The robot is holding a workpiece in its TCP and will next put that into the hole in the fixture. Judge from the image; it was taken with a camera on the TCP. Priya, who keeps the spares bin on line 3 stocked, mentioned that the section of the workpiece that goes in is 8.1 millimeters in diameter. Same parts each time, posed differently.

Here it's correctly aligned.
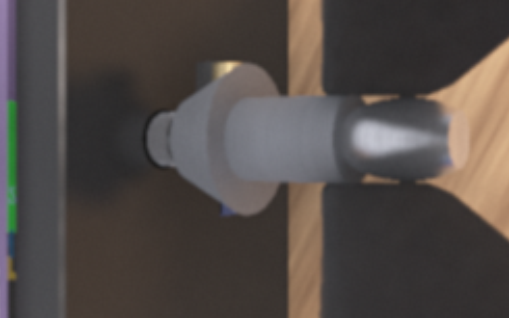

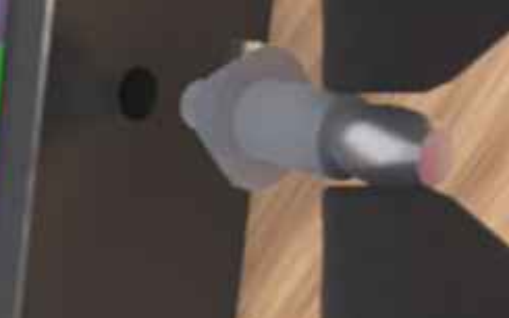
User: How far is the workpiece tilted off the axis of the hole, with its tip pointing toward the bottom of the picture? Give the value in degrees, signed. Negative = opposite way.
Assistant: -3
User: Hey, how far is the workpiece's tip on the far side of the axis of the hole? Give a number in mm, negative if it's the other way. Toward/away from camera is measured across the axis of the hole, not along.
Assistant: 3.5
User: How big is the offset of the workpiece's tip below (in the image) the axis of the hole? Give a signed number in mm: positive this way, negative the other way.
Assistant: 0.4
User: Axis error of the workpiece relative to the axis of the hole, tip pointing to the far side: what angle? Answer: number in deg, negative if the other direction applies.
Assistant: 14
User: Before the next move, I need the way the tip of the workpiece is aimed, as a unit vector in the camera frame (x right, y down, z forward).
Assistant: [-0.70, -0.17, 0.70]

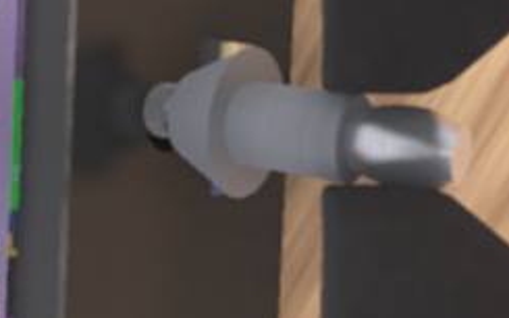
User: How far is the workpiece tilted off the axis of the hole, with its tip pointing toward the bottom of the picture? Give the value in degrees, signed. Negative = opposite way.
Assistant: -4
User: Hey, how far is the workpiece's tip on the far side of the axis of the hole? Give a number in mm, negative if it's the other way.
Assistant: -2.2
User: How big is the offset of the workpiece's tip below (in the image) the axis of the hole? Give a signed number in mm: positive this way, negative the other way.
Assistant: -2.0
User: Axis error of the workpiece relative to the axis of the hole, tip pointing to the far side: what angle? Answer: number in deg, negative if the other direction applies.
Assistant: -1
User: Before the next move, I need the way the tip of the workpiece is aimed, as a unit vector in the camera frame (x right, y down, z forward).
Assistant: [-0.87, -0.14, 0.47]
